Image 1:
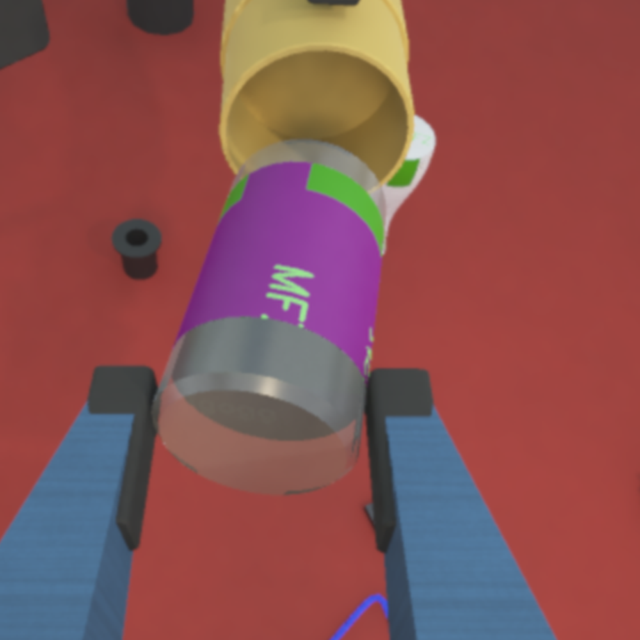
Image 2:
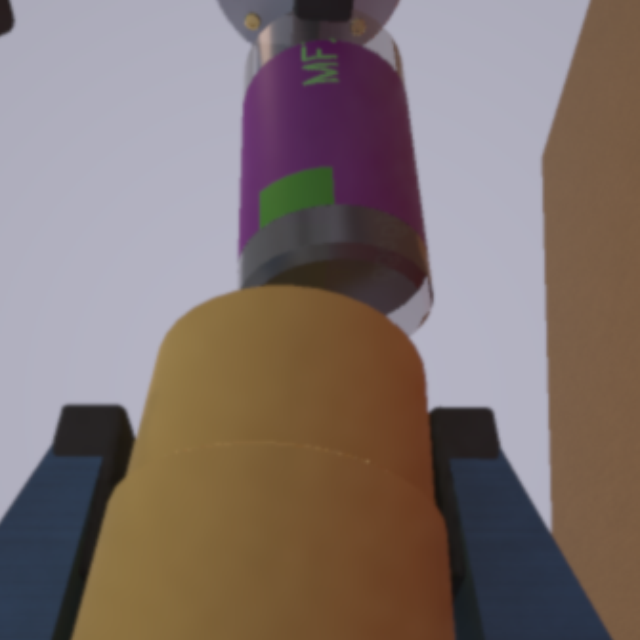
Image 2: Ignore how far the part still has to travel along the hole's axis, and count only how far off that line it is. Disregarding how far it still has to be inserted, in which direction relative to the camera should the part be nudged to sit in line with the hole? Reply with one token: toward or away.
away
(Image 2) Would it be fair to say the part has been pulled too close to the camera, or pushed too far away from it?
pulled
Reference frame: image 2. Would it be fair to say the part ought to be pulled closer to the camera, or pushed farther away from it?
pushed
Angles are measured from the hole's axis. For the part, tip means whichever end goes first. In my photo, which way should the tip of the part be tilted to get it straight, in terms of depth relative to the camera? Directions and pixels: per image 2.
Toward the camera
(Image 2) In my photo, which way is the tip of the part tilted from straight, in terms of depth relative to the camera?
Away from the camera
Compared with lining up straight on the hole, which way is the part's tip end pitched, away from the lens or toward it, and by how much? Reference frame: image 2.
Away from the lens, 10°
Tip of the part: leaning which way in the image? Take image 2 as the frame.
Right
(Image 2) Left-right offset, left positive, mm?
-7.3 mm
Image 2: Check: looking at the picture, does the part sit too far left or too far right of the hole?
Too far right
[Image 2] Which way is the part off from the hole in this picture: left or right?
right
